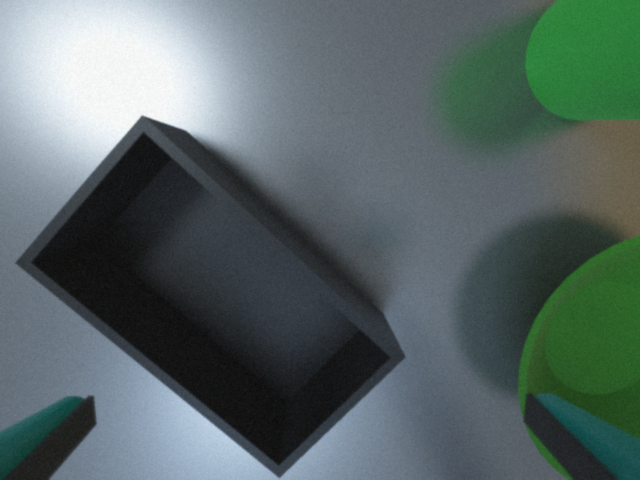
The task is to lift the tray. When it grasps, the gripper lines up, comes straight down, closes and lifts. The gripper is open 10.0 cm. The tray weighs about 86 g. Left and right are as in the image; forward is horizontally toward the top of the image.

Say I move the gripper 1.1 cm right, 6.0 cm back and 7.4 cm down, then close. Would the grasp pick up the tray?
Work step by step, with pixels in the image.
Open fingertips: (224, 433) and (447, 431)
Their height above the table: 2.7 cm
Way in: clear.
The fingers overlap it by 2.0 cm from their tips.
They only catch its edge, so the first finger pushes it aside.
Answer: No
